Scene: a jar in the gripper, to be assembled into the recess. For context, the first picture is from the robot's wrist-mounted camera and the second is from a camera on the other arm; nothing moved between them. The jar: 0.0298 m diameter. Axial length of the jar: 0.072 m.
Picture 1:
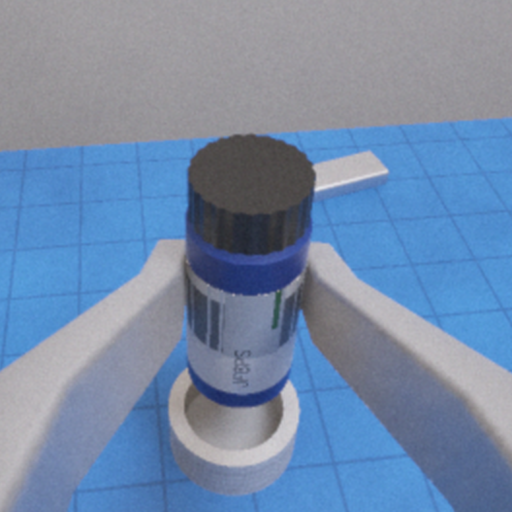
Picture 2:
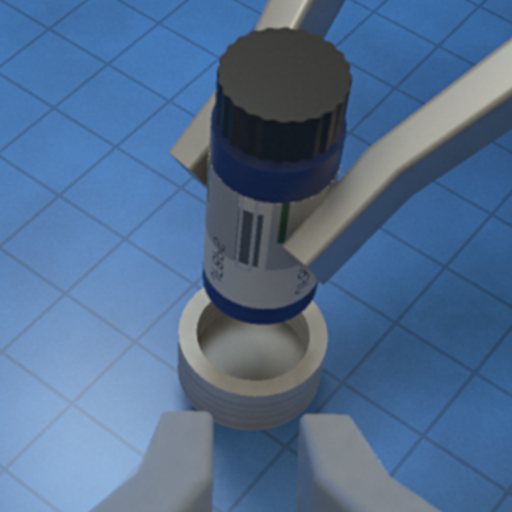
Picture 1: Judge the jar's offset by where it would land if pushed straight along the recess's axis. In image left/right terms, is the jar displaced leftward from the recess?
No
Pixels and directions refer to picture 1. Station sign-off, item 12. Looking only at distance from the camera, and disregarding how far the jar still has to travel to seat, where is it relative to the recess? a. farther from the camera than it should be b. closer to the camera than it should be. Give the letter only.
b
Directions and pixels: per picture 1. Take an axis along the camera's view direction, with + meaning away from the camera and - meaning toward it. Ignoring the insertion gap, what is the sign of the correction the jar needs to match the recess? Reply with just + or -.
+
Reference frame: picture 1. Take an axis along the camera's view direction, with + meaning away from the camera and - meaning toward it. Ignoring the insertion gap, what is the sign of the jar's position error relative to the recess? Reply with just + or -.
-
